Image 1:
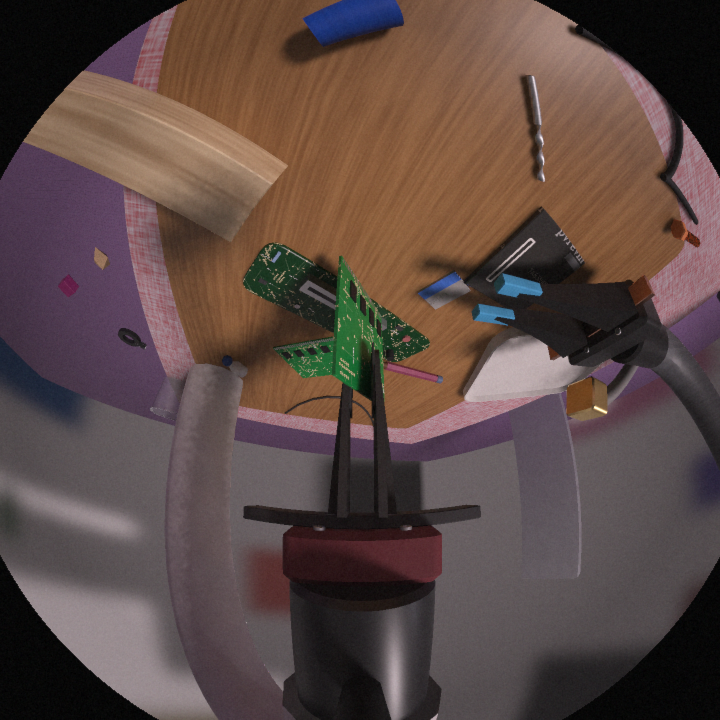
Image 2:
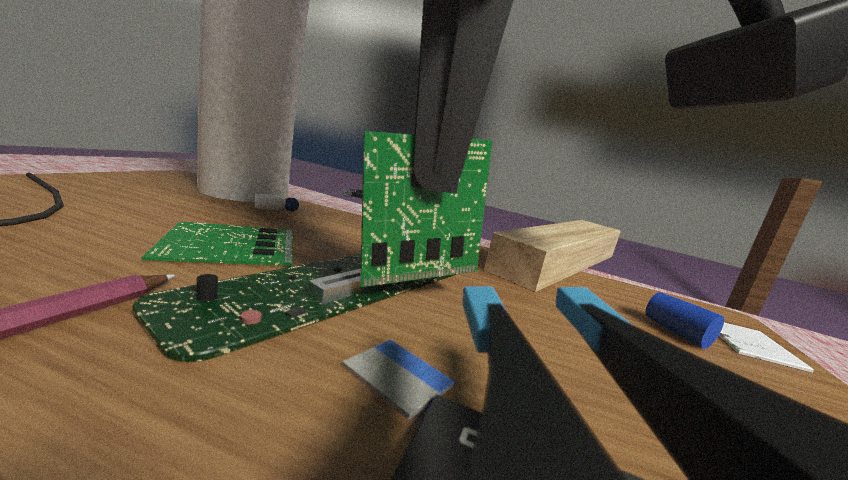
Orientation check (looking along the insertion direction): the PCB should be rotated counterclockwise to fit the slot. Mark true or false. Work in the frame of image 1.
True
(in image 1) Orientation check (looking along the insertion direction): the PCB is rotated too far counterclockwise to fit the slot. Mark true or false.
False
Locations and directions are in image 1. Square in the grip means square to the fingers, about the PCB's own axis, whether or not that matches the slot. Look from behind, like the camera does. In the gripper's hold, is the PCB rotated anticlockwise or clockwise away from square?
It's rotated anticlockwise by 23 degrees.
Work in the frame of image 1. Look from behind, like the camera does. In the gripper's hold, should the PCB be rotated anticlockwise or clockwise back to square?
It should be rotated clockwise by 23 degrees.
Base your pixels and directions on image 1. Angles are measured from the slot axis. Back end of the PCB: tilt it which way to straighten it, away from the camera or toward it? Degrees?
Toward the camera, 6°
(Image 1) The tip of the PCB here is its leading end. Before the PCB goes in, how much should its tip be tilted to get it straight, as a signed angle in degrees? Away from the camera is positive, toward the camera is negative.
+6°
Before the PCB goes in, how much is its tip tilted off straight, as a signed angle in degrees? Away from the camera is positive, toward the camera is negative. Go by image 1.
-6°
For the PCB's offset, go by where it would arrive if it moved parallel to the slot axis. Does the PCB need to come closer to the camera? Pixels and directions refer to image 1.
No.
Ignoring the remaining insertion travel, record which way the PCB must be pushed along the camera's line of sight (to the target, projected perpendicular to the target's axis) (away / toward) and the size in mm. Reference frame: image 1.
Away, 24.2 mm
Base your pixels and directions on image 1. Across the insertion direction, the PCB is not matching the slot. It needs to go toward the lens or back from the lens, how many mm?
Back from the lens, 24.2 mm.
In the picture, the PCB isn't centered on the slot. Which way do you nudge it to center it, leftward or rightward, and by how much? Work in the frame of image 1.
Leftward, 10.7 mm
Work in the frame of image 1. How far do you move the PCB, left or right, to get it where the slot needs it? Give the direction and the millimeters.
10.7 mm left
